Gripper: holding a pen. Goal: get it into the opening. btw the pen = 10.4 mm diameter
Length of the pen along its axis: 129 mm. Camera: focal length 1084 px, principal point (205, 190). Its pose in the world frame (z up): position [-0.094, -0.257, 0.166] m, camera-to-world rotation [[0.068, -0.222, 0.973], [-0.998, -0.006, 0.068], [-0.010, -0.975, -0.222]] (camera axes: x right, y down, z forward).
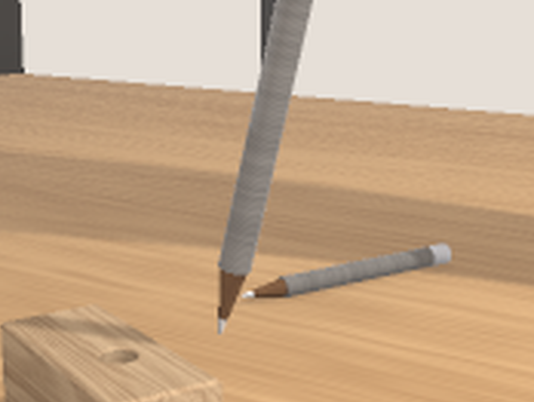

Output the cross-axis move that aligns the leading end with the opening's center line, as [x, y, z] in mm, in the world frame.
[-9.2, 31.0, 0.0]
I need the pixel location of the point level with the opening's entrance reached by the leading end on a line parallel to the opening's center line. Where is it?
(219, 346)
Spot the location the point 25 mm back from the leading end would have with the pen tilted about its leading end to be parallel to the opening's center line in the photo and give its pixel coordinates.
(218, 257)
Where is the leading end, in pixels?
(219, 334)
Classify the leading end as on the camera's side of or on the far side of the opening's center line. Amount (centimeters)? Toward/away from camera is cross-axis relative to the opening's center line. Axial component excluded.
Unclear from this view: probably between 0.30 cm to the camera's side and 0.80 cm to the far side. A closer look or another angle would help.
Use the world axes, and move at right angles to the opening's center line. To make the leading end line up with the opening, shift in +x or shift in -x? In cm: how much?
Can't tell exactly from this view: somewhere between 1.60 cm -x and 0.60 cm -x. I'd look again from closer, or from another side.
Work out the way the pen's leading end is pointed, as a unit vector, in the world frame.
[0.06, 0.21, -0.98]
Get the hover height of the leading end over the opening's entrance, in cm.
0.41
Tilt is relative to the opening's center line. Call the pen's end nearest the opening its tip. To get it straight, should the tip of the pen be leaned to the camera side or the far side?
Lean it 5° to the camera side.
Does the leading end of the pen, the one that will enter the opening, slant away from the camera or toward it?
away
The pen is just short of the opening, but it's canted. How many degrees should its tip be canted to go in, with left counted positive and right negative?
-12°
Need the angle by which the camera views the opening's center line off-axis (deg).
69
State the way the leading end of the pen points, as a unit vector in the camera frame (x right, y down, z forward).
[-0.20, 0.94, 0.29]
